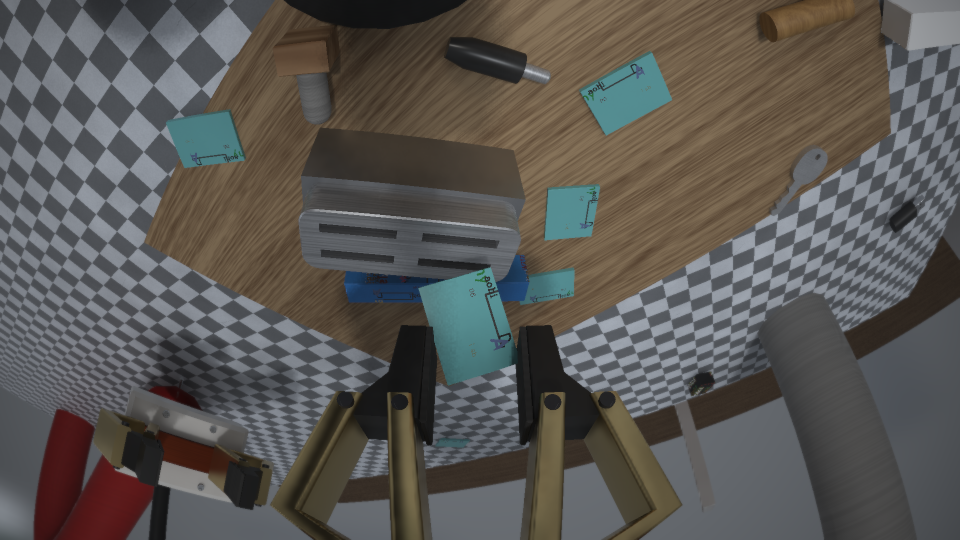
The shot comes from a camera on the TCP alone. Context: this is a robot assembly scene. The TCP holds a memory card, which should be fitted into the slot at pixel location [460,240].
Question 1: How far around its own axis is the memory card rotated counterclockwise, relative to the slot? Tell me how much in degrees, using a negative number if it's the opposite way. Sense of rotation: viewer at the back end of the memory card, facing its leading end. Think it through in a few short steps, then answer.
Across its leading end, its midline runs from (418, 288) to (490, 267)
Matched to the slot, that would run from (419, 286) to (488, 269)
So it's rolled about 12° counterclockwise
Answer: 12
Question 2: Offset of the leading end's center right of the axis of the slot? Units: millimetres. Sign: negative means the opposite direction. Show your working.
Leading end at (454, 277), slot at (460, 240)
Gap along the axis ≈ 12.5 mm
Pushed straight in, it lands at (453, 249)
Its miss has a component of 8.1 px left
Scale that way ≈ 2.98 px/mm
Offset = 8.1 / 2.98 = 2.7 mm
Answer: -2.7
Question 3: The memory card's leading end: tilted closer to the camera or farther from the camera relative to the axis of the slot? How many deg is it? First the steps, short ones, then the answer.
If it were straight, the memory card would be seen about 51° from end-on
It's seen about 82° from end-on
Its back end leans 82 - 51 = 31° farther from the camera, so its leading end points closer to the camera
Answer: 31° closer
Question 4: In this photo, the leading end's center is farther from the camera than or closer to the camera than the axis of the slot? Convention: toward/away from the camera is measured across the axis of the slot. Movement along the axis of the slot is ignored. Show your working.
Leading end at (454, 277), slot at (460, 240)
Gap along the axis ≈ 12.5 mm
Pushed straight in, it lands at (453, 249)
Its miss has a component of 7.9 px farther from the camera
Scale that way ≈ 2.06 px/mm
Offset = 7.9 / 2.06 = 3.8 mm
Answer: farther
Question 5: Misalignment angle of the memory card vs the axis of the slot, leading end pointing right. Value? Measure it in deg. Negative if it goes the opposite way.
-13
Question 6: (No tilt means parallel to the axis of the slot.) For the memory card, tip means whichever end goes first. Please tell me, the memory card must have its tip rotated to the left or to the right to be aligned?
To the right.
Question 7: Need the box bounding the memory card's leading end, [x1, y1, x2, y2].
[418, 266, 490, 288]
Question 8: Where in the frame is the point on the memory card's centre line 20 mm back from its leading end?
(473, 337)
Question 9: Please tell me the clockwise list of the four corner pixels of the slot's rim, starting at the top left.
(423, 233), (499, 240), (496, 248), (421, 241)
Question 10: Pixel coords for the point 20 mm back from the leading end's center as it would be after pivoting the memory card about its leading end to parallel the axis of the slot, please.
(457, 330)
